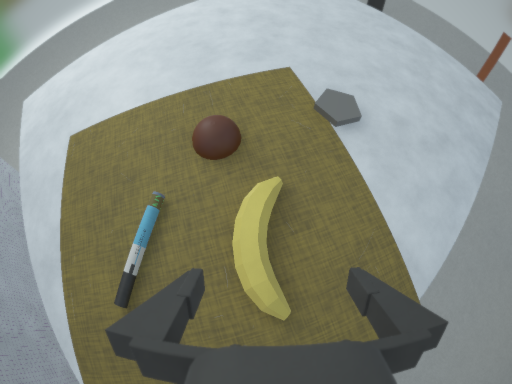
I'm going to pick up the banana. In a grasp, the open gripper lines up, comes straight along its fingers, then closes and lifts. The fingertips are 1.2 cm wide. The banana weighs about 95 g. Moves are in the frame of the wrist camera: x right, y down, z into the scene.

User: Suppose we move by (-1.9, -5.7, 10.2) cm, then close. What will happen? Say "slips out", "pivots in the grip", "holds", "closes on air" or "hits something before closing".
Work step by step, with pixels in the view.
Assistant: Open fingertips: (206, 185) and (292, 186)
Their height above the table: 4.7 cm
Way in: clear.
Between the pads: nothing. They close 2.1 cm short of it.
Answer: closes on air

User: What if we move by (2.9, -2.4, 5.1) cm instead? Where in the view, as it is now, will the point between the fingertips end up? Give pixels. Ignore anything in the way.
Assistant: (308, 227)

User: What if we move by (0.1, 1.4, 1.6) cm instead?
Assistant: (275, 292)

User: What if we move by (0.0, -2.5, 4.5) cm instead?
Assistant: (272, 228)

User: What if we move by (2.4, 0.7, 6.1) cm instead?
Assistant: (299, 262)
